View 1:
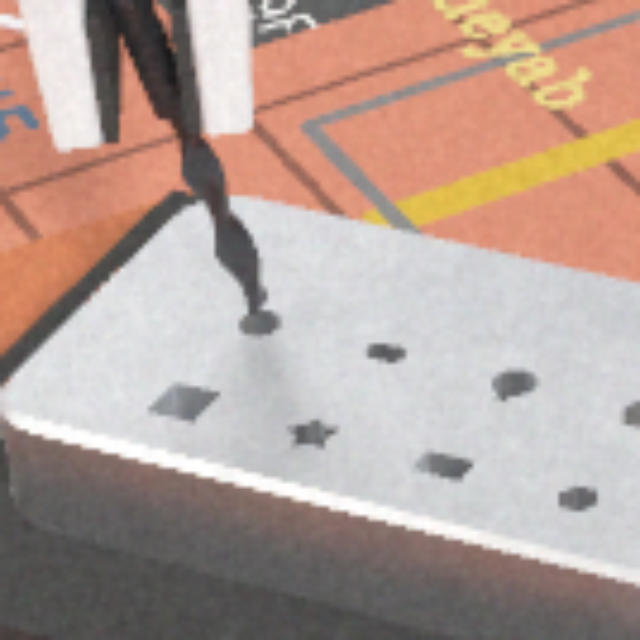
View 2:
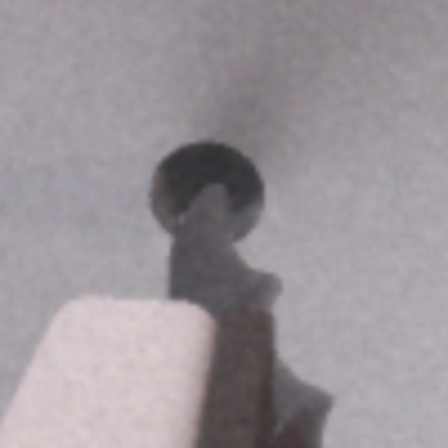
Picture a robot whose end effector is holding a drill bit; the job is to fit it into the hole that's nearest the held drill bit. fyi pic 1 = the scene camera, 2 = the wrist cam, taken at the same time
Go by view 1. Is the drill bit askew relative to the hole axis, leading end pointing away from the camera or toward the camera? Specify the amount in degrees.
away, 3°
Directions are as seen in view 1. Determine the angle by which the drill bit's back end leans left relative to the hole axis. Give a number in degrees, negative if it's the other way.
12
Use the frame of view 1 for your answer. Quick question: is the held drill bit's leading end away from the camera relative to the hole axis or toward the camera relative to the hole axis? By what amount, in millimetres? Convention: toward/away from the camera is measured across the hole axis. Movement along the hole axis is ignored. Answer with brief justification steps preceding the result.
View 1: leading end at (257, 302), hole at (260, 323)
View 2: leading end at (201, 231), hole at (207, 195)
Let g be the gap along the axis, d the offset away from view 1's camera, and s the offset to the right in view 1
s ≈ 0.1 mm
In view 1 it looks 2.9 mm out along the axis: 0.83 g + 0.56 d = 2.9
In view 2 it looks 1.8 mm out along the axis: 0.4 g + 0.89 d + 0.21 s = 1.8
Solving: g = 3.1 mm, d = 0.6 mm
Final answer: away, 0.6 mm
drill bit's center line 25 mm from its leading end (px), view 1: (197, 161)
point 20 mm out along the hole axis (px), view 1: (243, 200)
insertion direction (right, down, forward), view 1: [0.06, 0.85, 0.53]
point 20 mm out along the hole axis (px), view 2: (171, 367)
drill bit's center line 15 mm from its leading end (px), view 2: (244, 342)
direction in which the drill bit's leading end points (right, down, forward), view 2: [-0.21, -0.27, 0.94]
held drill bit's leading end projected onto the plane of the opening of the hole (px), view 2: (206, 208)
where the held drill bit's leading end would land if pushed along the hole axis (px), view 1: (260, 320)
